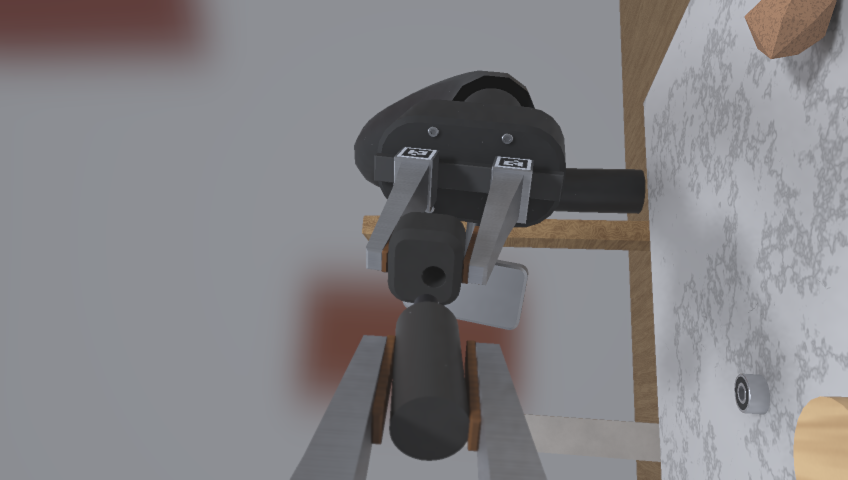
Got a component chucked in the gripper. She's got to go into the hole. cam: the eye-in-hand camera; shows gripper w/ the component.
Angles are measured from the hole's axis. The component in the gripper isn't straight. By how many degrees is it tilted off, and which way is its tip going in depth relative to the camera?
3.2°, tip away from the camera
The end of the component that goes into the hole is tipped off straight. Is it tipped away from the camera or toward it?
away
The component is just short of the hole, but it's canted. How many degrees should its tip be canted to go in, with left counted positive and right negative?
-7.5°
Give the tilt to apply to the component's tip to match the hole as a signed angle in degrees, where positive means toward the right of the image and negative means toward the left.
+7.5°
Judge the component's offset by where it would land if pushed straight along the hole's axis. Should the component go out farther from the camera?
Yes
